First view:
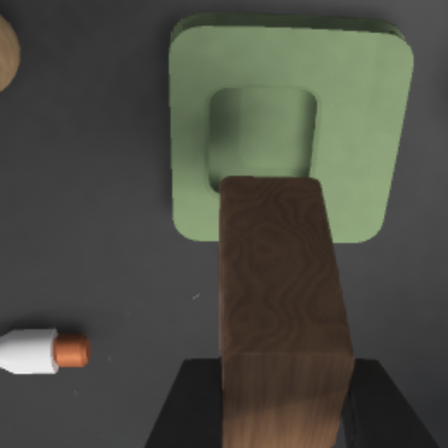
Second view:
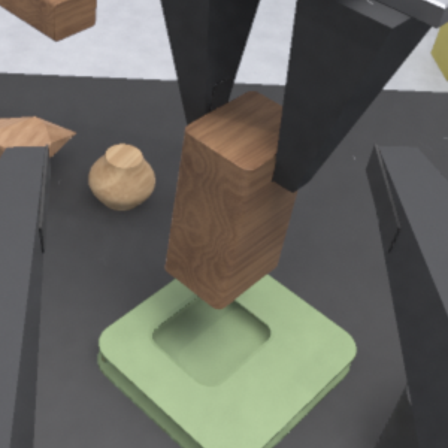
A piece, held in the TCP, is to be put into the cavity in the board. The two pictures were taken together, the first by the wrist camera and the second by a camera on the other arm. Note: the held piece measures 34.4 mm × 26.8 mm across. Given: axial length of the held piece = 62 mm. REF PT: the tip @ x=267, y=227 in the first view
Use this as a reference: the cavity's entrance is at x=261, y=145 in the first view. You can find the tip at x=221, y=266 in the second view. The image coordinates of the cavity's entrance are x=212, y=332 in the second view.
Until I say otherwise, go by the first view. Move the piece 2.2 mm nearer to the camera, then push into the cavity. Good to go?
Yes. It's already straight, so go ahead.
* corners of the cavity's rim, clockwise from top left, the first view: x=209, y=88, x=319, y=91, x=307, y=198, x=208, y=196
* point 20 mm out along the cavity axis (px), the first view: x=266, y=181
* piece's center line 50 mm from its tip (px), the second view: x=244, y=158
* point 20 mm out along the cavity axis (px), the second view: x=219, y=298
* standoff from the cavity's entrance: 38.8 mm
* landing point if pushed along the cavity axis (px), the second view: x=206, y=334
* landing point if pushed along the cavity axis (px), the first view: x=258, y=151
